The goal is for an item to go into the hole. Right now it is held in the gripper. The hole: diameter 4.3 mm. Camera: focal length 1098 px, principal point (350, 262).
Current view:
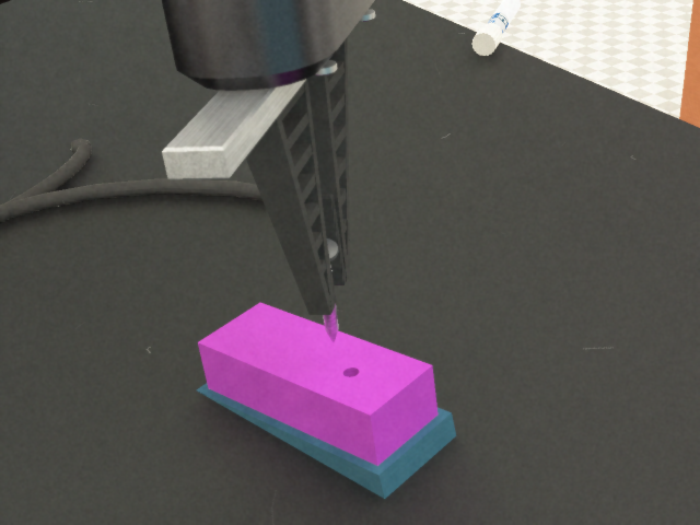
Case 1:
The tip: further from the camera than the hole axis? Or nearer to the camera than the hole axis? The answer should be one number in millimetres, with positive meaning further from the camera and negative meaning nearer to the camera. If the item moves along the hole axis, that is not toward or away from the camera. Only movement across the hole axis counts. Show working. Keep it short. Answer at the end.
Tip at (333, 341), hole at (351, 372)
Gap along the axis ≈ 10.6 mm
Pushed straight in, it lands at (339, 376)
Its miss has a component of 2.3 px nearer to the camera
Scale that way ≈ 2.18 px/mm
Offset = 2.3 / 2.18 = 1.1 mm
So: -1.1
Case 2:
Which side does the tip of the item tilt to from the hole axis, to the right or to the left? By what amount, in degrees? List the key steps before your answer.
Tip at (333, 341)
10 mm back along its center line: (330, 314)
If it were straight, that would be at (328, 308)
The difference has a component of 1.0 px to the right
At about 4.06 px/mm, that's 1.0 / 4.06 = 0.2 mm
Its rear end leans asin(0.2 / 10) = 1° that way, so its tip points to the left
So: 1° left
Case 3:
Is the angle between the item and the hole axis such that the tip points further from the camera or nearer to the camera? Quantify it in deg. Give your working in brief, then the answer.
If it were straight, the item would be seen about 58° from end-on
It's seen about 42° from end-on
Its rear end leans 58 - 42 = 16° nearer to the camera, so its tip points further from the camera
So: 16° further
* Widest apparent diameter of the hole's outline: 16 px
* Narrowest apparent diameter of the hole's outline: 9 px
